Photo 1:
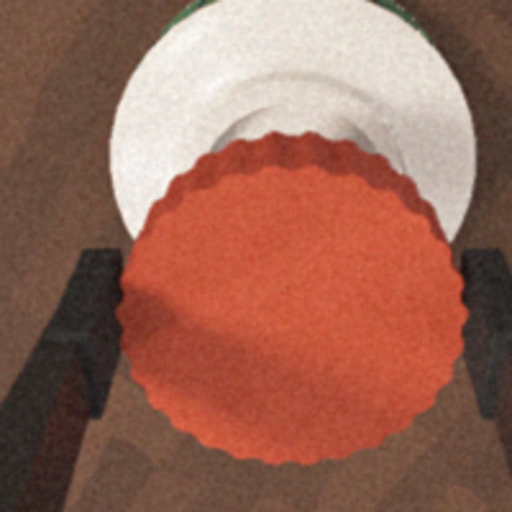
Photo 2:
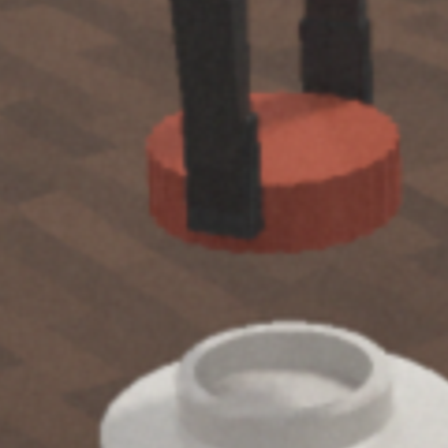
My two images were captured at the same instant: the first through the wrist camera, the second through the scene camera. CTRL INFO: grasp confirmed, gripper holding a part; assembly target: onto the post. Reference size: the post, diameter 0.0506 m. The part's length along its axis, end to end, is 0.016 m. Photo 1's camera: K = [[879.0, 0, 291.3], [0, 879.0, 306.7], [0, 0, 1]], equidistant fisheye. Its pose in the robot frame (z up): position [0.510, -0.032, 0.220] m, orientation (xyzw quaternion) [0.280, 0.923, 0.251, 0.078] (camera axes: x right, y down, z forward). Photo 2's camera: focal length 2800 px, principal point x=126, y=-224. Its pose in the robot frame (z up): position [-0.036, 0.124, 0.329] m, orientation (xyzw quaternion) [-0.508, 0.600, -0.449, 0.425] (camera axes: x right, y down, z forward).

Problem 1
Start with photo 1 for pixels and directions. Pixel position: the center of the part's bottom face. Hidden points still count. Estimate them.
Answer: x=291, y=282
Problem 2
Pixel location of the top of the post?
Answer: x=293, y=192
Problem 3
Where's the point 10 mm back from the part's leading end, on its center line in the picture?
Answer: x=291, y=311
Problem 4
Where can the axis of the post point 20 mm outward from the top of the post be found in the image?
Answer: x=292, y=232
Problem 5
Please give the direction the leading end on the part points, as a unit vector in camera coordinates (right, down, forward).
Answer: [0.00, -0.51, 0.86]
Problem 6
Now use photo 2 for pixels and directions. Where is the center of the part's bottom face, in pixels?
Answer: x=275, y=203
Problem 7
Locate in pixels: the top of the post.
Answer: x=283, y=368
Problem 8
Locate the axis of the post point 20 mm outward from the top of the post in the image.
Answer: x=279, y=288
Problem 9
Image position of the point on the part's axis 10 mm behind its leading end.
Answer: x=273, y=162
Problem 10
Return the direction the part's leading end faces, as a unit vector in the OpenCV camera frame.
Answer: [0.06, 0.97, 0.24]
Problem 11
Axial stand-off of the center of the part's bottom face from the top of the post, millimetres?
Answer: 40.7 mm
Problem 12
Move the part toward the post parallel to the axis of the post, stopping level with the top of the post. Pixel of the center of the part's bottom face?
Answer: x=283, y=368
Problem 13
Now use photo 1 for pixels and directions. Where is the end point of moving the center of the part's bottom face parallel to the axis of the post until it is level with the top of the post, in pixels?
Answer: x=292, y=193
